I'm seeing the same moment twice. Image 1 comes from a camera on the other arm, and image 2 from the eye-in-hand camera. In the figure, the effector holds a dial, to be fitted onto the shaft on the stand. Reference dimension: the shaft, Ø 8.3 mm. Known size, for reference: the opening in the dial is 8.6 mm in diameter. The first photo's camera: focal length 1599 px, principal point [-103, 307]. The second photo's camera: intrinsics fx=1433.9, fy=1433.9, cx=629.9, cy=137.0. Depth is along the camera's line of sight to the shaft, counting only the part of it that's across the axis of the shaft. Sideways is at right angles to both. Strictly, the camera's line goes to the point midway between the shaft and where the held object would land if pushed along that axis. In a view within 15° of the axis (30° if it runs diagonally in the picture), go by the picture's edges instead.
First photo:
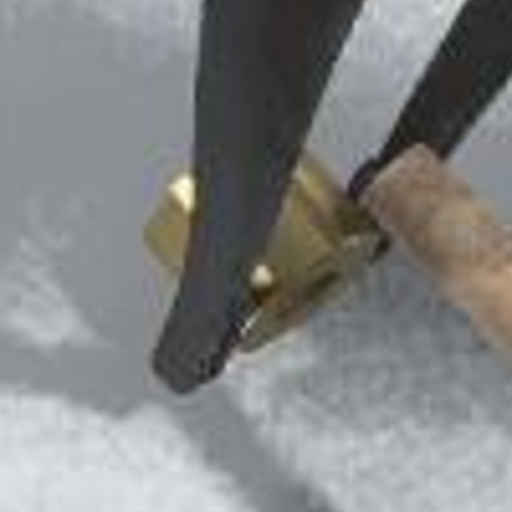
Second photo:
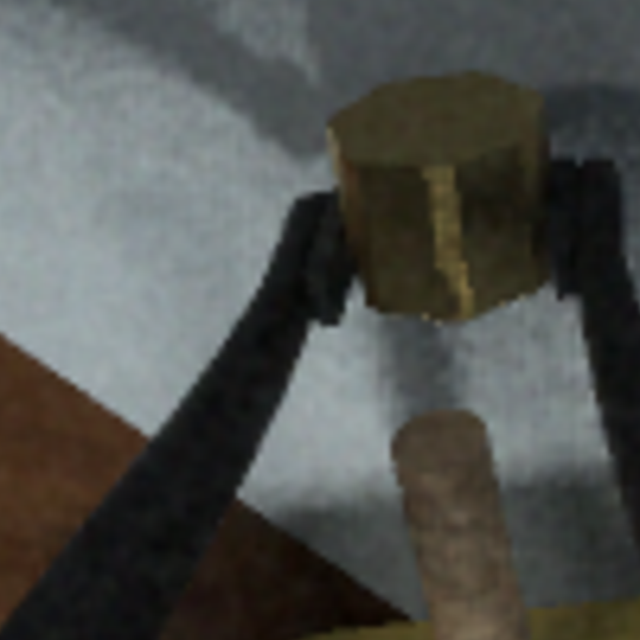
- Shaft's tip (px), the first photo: [391, 174]
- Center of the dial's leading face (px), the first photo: [307, 296]
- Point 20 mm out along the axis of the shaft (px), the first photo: [252, 34]
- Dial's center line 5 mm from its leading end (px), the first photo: [279, 262]
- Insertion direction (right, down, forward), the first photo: [0.59, 0.73, -0.34]
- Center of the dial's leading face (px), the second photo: [456, 266]
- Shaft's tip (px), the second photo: [438, 439]
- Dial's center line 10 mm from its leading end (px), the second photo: [444, 177]
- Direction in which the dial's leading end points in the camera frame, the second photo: [0.06, 0.89, 0.45]
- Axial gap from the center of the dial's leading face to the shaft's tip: 1 mm
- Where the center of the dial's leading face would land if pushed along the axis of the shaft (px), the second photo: [458, 272]
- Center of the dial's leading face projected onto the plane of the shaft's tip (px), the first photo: [312, 300]

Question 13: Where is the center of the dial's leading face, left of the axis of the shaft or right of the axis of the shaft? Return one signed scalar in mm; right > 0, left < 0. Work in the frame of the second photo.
+5

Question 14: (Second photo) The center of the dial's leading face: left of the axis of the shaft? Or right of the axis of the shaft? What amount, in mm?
5 mm right

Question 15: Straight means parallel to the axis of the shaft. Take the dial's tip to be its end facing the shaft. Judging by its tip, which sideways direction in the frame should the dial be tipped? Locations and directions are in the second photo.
Right

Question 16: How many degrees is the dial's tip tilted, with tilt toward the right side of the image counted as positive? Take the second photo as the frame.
-3°

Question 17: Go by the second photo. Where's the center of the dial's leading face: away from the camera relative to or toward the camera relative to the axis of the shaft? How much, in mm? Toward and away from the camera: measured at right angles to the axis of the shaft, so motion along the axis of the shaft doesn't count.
26 mm away

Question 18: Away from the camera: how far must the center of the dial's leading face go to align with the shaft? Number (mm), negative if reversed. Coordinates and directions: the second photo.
-26

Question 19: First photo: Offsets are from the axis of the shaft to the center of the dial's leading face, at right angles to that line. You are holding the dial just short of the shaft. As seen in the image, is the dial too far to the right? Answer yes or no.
No

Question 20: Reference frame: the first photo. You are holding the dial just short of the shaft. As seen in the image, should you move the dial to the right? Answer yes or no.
Yes
